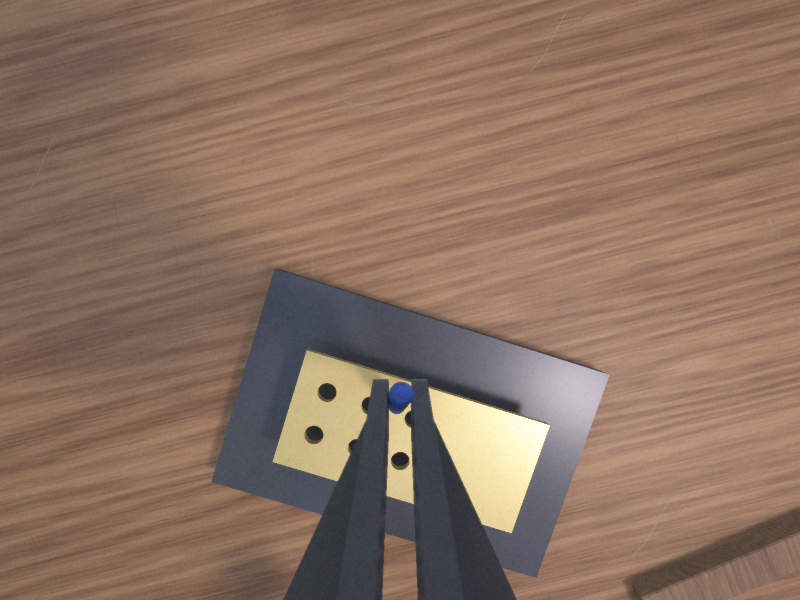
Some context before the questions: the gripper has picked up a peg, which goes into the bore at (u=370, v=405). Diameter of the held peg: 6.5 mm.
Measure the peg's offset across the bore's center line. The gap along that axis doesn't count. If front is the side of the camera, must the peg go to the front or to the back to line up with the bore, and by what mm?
To the back, 5.6 mm.
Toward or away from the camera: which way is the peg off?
Toward the camera
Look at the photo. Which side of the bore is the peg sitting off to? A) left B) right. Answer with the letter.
B
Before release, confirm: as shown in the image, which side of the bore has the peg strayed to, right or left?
Right
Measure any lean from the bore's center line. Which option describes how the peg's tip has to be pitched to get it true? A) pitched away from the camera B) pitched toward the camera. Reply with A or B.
B
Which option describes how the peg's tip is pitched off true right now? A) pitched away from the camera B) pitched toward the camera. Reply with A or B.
A
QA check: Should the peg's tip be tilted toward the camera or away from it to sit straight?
The tip should be tilted 23° toward the camera.
